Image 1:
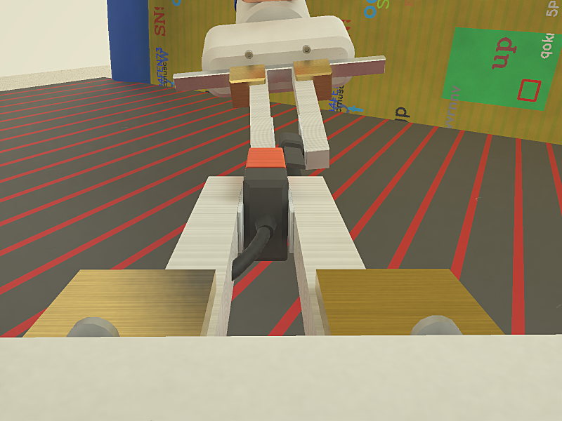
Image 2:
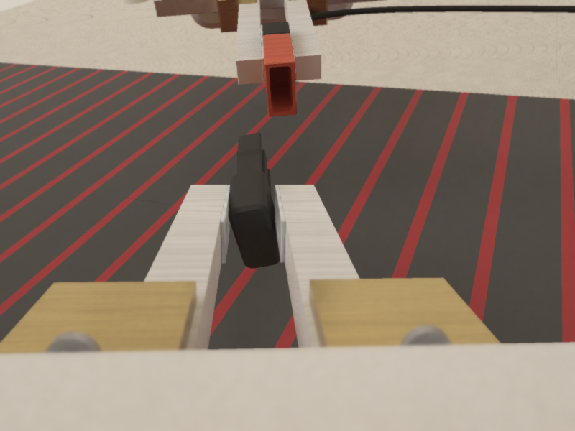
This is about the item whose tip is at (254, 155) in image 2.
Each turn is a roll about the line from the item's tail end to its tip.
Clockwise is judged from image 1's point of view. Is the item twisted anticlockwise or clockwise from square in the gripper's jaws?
Clockwise
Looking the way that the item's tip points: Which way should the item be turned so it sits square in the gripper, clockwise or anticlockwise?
Clockwise
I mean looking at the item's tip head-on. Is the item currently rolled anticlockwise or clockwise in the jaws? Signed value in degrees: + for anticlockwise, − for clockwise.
-13
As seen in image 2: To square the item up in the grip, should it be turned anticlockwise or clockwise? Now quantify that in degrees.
13° clockwise
